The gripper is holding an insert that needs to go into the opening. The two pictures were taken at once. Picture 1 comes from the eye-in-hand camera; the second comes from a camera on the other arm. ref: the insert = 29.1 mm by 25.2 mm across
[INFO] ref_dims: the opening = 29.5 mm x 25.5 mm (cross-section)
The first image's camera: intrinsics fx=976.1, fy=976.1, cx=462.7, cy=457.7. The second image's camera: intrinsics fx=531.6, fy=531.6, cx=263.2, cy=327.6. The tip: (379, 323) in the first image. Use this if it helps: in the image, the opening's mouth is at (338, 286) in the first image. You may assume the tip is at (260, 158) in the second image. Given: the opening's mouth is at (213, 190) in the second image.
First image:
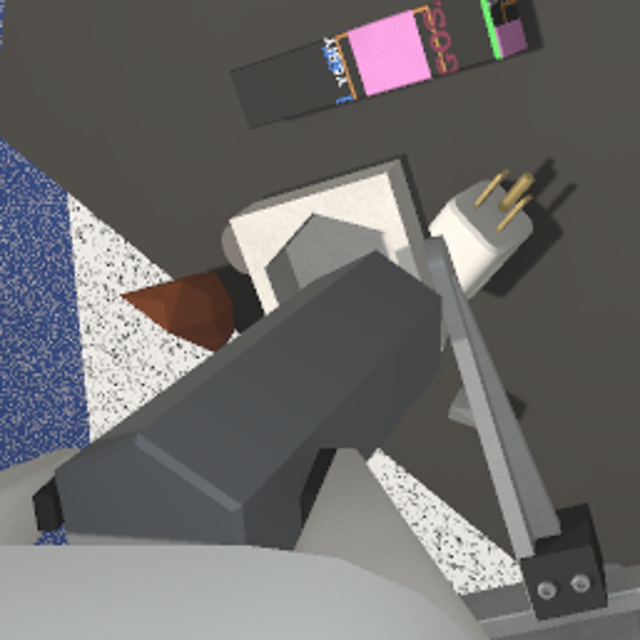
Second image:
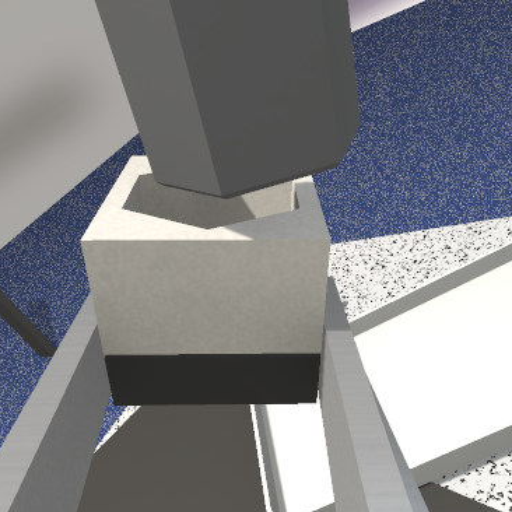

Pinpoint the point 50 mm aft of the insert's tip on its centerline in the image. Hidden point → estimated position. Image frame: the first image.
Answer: (258, 438)
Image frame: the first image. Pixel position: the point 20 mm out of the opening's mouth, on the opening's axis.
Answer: (316, 316)
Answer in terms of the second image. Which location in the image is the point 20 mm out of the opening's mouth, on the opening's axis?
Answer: (207, 45)
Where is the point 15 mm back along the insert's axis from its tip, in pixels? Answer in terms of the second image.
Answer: (234, 36)
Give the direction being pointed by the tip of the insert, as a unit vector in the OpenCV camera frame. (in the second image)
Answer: [0.21, 0.81, 0.55]
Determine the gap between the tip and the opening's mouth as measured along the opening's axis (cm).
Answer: 0.71 cm
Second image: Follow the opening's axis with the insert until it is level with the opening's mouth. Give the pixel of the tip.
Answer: (260, 208)
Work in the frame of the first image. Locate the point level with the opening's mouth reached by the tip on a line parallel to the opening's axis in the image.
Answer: (384, 313)
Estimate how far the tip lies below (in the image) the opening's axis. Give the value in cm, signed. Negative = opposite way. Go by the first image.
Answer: 0.51
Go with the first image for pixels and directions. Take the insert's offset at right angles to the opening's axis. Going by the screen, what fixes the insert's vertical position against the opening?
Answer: Bring it higher
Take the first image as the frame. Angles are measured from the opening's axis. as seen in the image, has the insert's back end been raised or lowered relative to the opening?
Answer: it's been lowered.
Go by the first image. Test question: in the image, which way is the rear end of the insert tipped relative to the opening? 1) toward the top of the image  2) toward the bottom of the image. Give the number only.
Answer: 2
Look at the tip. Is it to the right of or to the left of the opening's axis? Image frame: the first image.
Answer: Right
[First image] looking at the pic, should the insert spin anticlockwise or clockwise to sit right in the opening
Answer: anticlockwise
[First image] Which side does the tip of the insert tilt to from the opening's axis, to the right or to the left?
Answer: Right
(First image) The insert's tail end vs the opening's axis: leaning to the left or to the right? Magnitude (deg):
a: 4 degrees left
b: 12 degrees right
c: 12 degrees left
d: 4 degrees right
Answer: c
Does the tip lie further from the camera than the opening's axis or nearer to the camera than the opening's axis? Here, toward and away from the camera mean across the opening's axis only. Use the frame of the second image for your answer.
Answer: Nearer
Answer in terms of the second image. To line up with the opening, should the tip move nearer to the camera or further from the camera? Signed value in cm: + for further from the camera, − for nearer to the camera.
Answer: 0.76
